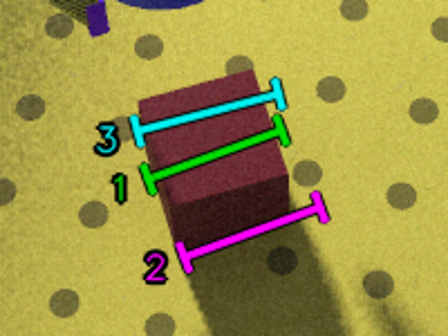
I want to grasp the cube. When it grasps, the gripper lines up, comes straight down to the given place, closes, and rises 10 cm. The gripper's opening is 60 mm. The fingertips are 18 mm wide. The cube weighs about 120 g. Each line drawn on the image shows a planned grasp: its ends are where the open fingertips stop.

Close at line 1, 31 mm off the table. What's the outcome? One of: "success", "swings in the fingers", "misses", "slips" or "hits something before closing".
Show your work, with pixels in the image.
Open fingertips: (148, 179) and (281, 130)
Way in: clear.
The fingers overlap it by 20 mm from their tips.
Width at the pads: 51 mm
Once gripped, the pads press on it about 5° from head-on.
Weight: about 120 g
Center of mass: (214, 161), 1 mm horizontally from the middle of where it's gripped
The pads can hold that.
Answer: success
